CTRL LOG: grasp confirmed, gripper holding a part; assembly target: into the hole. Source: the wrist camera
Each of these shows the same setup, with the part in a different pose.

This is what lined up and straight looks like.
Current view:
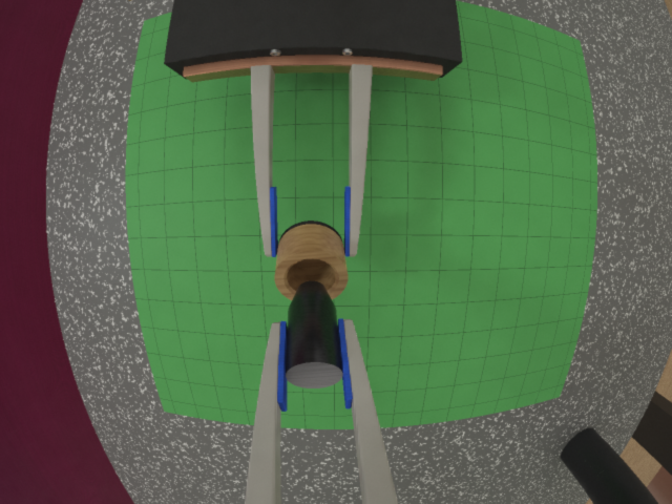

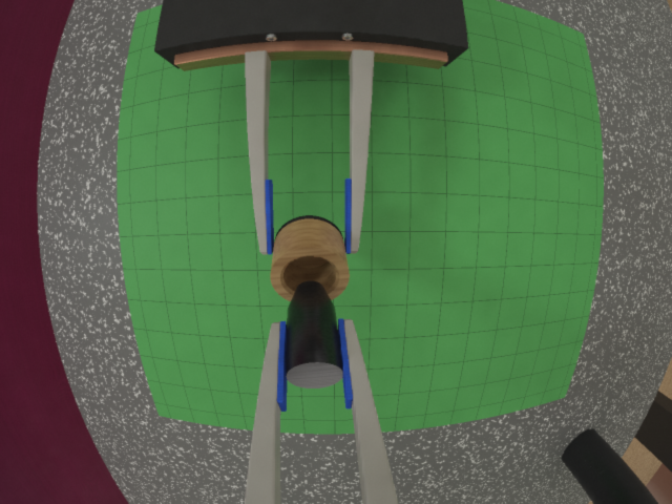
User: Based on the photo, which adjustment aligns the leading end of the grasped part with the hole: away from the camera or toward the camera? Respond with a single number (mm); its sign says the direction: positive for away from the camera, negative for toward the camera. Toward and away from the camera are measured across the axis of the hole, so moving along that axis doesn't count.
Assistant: -7.2
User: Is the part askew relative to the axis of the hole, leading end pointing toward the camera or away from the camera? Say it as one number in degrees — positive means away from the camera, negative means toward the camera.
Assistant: 0
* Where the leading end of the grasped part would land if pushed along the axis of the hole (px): [310, 290]

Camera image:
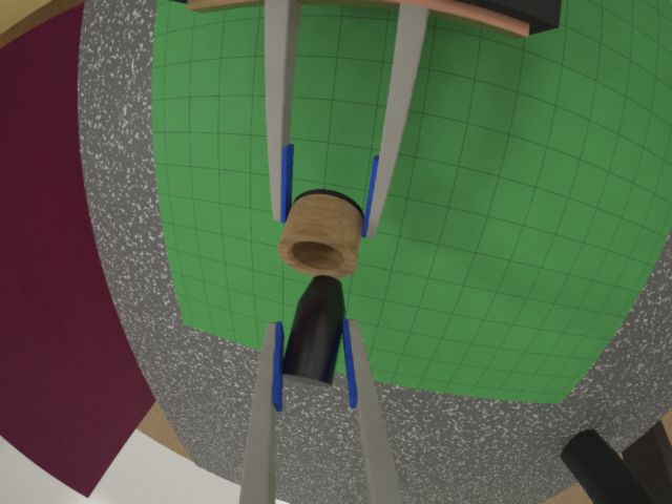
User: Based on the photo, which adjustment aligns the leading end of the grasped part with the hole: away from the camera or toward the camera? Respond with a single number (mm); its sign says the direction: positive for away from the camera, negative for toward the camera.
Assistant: -6.0
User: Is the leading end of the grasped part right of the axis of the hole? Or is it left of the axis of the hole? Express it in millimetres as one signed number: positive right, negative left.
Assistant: 6.7
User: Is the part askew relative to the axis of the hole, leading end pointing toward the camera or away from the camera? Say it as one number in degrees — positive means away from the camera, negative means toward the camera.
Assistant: 0
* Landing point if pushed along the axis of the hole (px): [330, 268]
